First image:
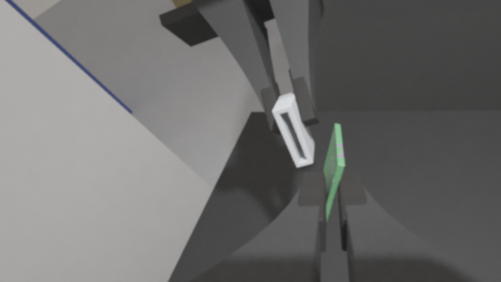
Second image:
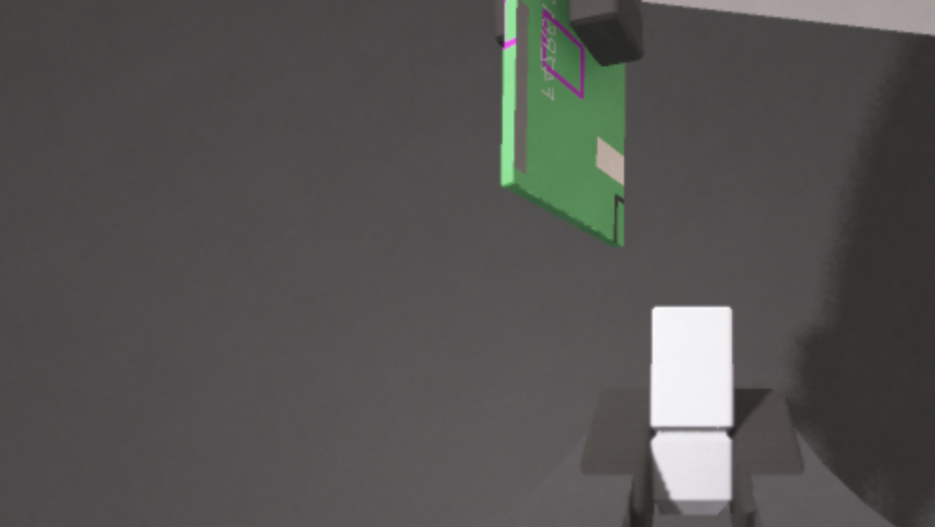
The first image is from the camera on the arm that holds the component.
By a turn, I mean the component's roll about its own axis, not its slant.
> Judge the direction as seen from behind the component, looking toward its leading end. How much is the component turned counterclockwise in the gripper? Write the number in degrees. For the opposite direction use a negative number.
-14.7

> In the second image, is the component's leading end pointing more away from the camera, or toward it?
toward
